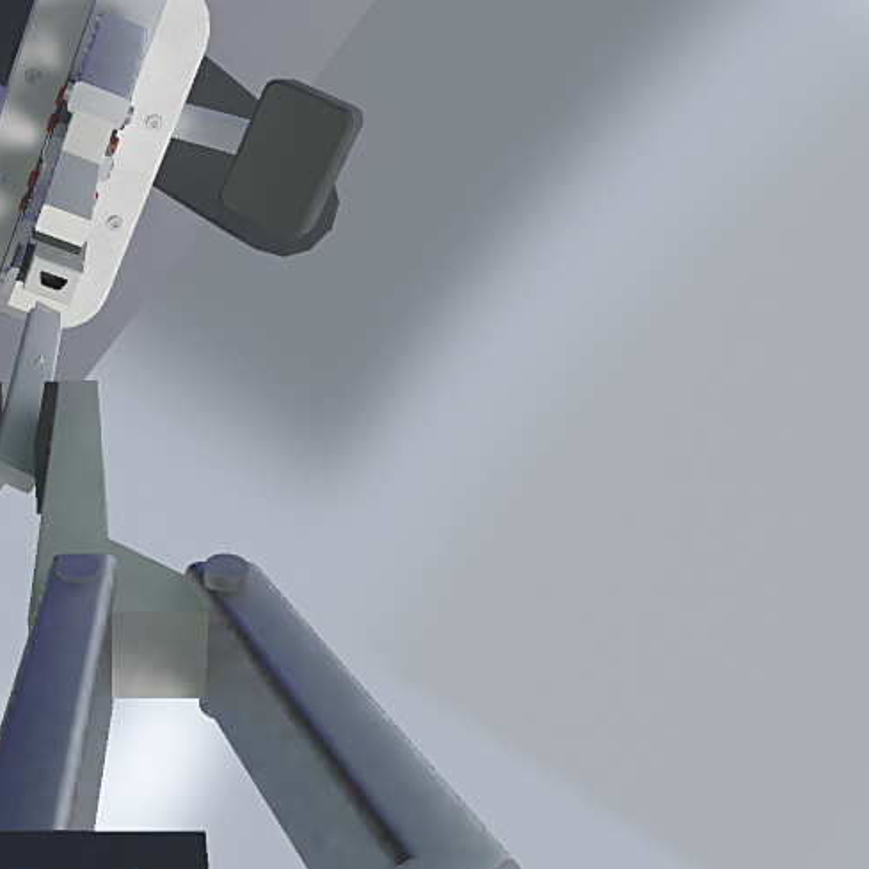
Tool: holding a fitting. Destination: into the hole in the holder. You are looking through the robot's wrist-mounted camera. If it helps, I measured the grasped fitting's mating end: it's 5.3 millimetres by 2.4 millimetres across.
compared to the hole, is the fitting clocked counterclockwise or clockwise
clockwise
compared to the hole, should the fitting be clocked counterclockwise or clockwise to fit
counterclockwise
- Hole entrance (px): (52, 281)
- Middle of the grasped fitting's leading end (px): (46, 310)
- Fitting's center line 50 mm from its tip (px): (21, 430)
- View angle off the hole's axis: 20 degrees
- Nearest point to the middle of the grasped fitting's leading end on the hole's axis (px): (46, 309)
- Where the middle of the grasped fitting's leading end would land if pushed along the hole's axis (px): (52, 282)
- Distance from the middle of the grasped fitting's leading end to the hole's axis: 0.2 mm
